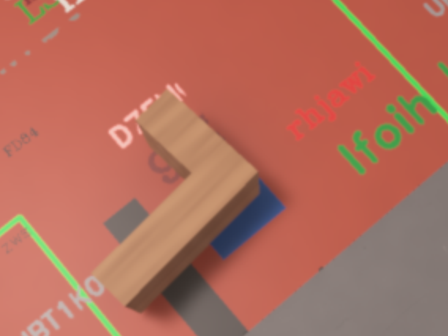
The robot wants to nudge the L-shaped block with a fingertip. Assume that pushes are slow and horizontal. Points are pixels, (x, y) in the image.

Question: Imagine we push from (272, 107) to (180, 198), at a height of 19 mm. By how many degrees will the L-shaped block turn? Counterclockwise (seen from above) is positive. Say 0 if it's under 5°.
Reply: 0
